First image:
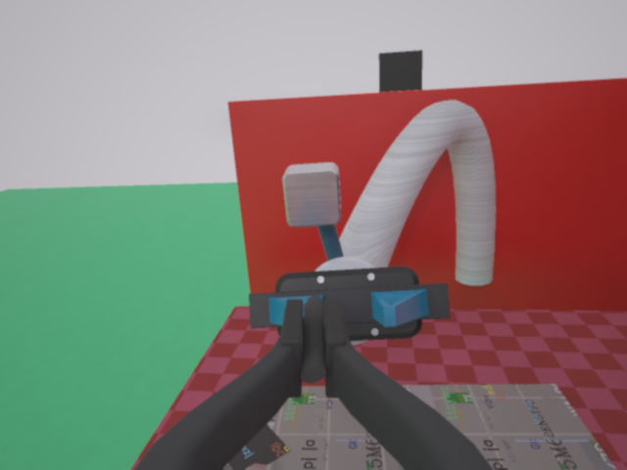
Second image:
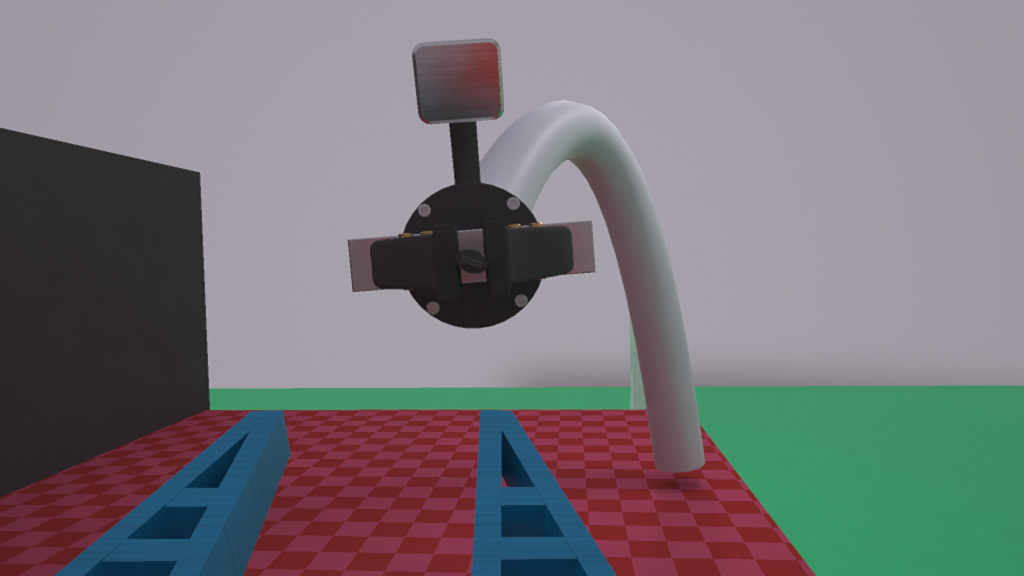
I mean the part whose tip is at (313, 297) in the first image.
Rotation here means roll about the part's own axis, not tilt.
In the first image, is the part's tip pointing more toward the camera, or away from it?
away

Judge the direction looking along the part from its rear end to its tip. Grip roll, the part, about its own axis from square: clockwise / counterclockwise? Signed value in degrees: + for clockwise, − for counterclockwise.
-25.1
